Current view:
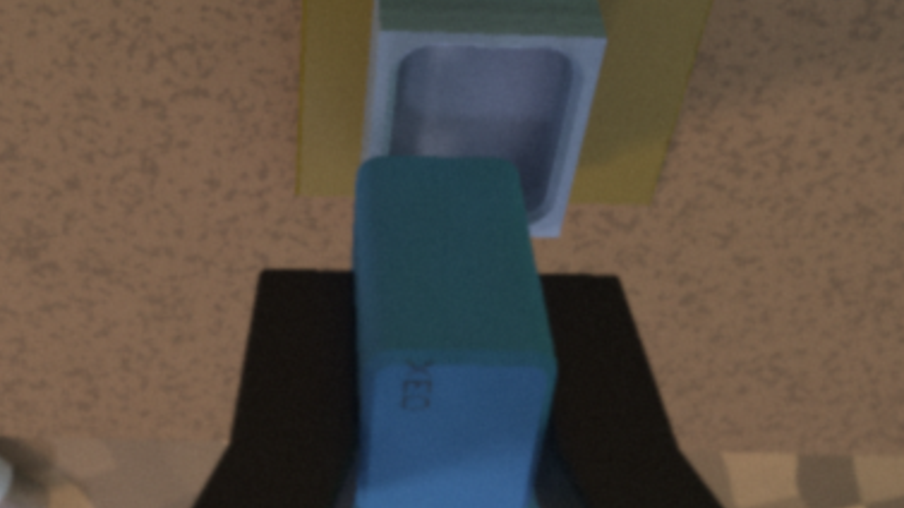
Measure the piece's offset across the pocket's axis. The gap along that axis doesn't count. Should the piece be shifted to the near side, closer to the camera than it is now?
Yes
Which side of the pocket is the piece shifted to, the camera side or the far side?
The far side, 4 mm.
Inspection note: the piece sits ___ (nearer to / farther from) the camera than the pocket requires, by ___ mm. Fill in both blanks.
Farther from, 4 mm
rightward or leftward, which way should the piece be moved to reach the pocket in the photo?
rightward
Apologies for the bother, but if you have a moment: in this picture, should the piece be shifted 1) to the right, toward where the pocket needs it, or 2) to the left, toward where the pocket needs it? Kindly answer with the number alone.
1
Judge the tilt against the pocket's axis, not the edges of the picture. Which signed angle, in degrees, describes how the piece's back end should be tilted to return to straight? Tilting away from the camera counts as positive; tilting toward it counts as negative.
+5.0°
